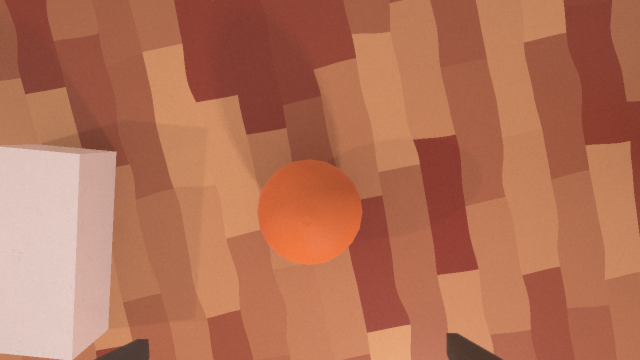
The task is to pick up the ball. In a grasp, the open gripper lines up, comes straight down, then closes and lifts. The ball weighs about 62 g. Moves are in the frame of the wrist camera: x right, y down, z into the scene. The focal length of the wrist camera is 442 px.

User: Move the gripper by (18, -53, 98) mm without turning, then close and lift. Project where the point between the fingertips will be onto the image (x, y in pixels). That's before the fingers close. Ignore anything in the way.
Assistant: (340, 180)

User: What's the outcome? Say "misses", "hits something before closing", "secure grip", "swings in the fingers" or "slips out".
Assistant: slips out
